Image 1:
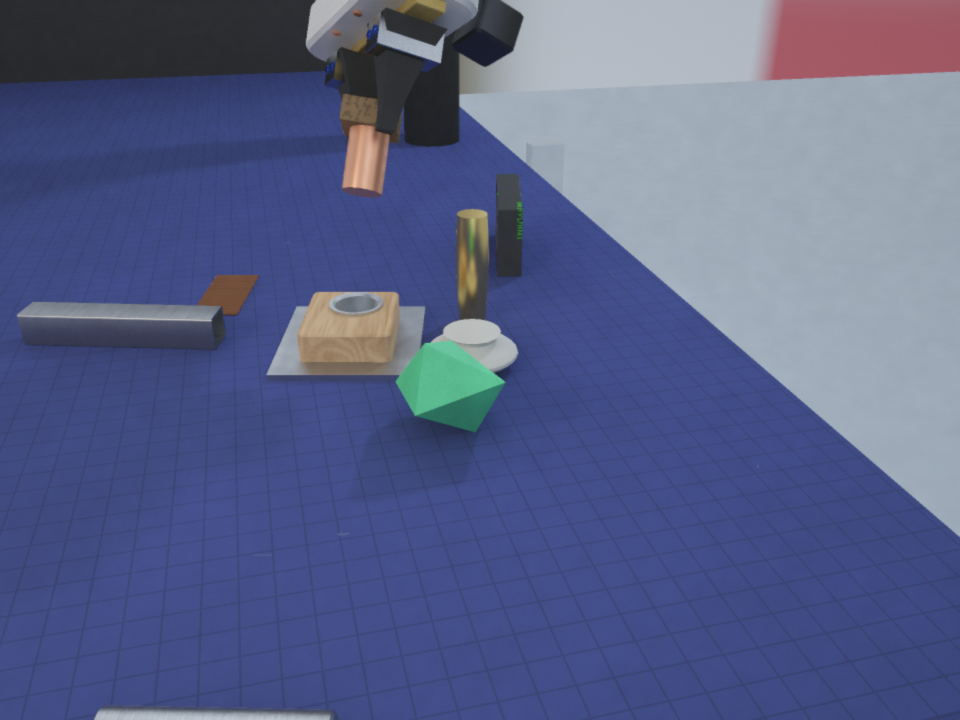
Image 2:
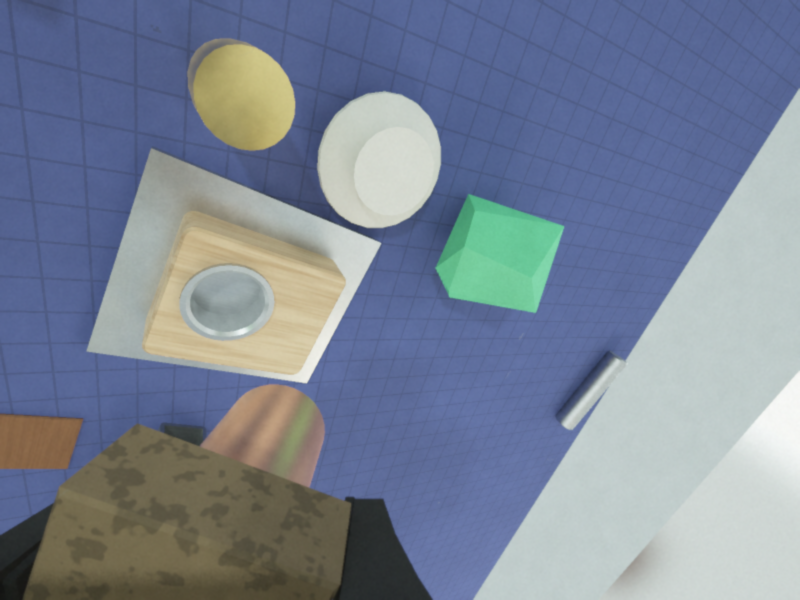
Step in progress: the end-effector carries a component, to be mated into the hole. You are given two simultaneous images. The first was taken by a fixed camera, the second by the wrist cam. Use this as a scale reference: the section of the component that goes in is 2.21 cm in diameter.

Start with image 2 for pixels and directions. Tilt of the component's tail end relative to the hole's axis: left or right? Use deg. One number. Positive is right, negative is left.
-22

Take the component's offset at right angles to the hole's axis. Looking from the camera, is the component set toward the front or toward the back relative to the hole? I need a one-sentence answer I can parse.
It is set toward the front.

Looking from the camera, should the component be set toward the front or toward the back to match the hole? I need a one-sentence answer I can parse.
It should be set toward the back.

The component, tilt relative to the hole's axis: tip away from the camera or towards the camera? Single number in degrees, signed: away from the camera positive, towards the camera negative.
22
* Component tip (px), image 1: (361, 192)
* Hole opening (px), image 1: (356, 302)
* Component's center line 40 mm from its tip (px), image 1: (371, 121)
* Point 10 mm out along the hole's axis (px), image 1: (355, 286)
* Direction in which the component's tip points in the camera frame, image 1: [-0.13, 0.99, -0.04]
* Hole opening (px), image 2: (229, 304)
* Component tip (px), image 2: (276, 429)
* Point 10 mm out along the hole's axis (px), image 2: (231, 319)
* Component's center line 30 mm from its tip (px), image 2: (223, 528)
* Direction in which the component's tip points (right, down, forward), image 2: [-0.02, -0.20, 0.98]
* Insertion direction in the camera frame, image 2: [-0.41, -0.50, 0.77]
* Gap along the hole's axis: 67.3 mm
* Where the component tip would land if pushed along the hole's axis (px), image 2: (245, 289)
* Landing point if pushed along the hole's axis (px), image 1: (368, 304)

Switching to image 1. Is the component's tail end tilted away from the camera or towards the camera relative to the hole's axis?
Away

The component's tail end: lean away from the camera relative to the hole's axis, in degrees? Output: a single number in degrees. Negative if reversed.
29
